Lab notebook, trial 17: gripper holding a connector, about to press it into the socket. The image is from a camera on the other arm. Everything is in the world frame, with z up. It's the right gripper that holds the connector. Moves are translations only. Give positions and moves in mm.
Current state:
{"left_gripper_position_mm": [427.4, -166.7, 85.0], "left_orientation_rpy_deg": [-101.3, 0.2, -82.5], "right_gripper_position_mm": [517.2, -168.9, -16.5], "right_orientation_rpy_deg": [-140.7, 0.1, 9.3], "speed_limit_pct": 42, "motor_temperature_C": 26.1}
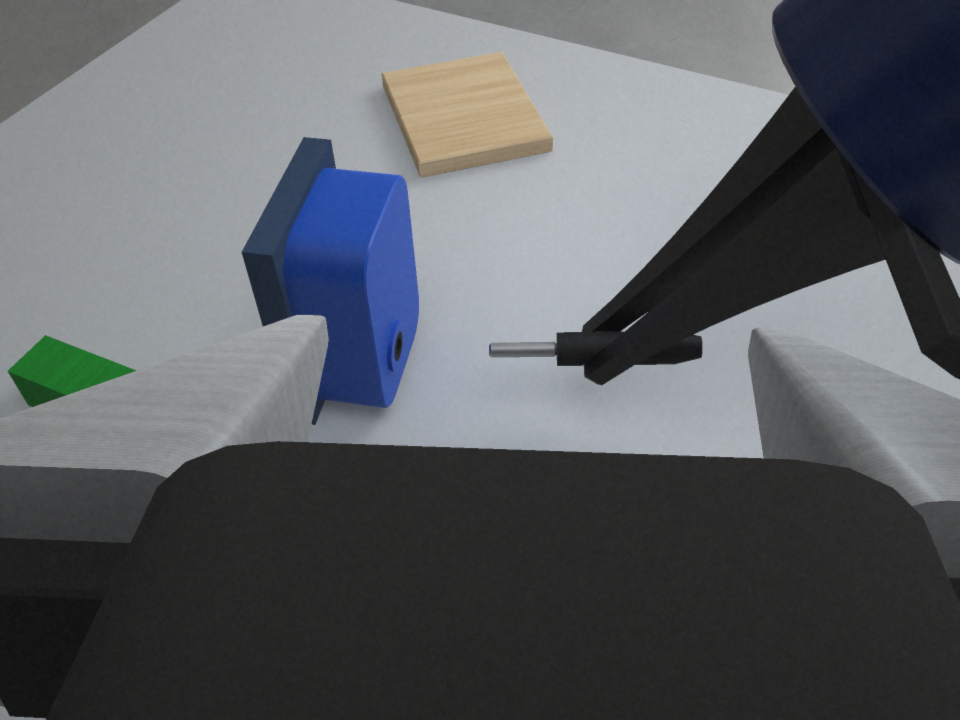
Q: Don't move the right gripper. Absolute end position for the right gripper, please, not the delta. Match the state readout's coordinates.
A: [517.2, -168.9, -16.5]
